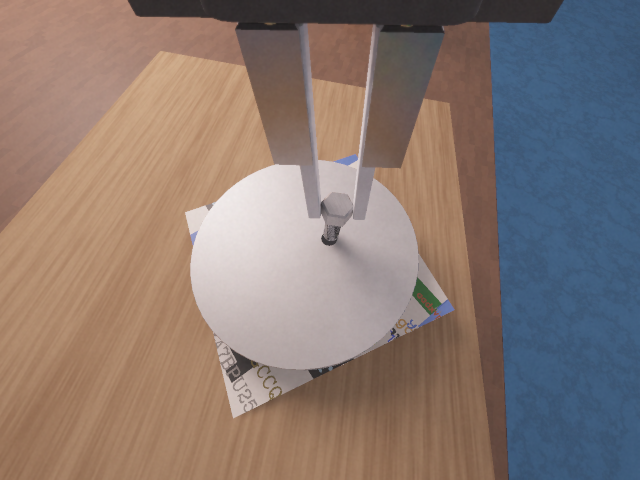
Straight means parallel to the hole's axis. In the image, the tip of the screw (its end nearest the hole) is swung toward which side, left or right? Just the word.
left
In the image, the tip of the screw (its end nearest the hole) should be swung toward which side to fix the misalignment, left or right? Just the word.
right
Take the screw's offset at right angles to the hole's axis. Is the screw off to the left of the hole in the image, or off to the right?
It's off to the right.
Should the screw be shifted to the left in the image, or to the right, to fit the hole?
It should be shifted to the left.
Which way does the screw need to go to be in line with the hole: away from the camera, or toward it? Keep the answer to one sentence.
It needs to go toward the camera.
